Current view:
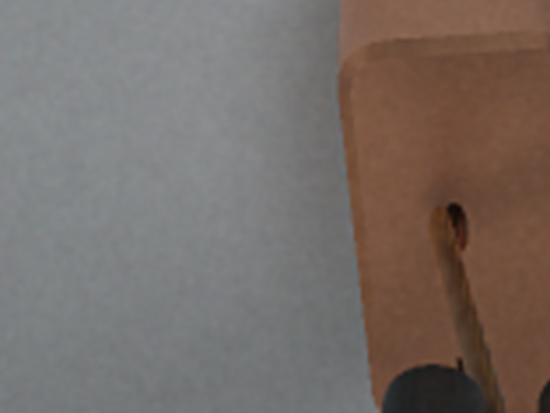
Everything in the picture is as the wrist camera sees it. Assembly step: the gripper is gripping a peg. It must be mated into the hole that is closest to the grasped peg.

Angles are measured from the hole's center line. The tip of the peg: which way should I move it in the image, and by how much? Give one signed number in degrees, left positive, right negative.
-7.6°

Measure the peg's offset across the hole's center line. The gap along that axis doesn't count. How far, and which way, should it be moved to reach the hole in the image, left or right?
2.0 mm right

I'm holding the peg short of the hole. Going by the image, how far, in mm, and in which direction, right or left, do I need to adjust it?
2.0 mm, right

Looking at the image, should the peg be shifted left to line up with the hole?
No

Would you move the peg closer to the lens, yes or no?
No
